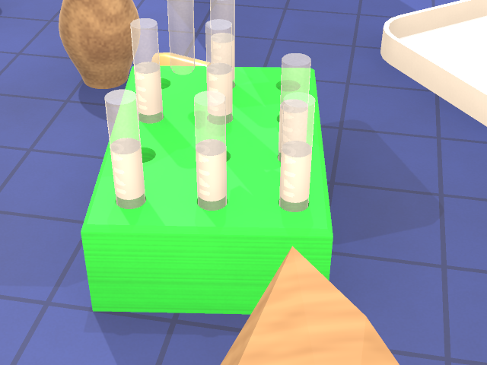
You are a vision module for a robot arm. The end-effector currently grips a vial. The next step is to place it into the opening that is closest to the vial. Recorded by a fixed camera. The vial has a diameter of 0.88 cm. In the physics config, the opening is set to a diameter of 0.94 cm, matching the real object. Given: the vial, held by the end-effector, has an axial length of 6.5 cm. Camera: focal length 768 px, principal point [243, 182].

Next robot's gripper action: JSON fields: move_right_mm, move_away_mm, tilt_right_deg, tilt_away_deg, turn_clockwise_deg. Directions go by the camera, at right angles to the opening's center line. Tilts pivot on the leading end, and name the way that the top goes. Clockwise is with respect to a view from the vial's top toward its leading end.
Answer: {"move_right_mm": -9.2, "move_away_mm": 14.5, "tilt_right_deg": 0, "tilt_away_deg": 9, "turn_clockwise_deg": 0}
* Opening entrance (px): [158, 83]
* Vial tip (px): [182, 68]
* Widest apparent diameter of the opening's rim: 25 px
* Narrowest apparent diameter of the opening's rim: 12 px
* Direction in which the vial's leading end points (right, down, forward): [-0.03, 0.71, 0.70]
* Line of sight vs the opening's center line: 62 degrees
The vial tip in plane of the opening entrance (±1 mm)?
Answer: No
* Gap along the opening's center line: 13.5 mm
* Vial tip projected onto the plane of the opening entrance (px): [184, 101]
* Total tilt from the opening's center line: 9 degrees
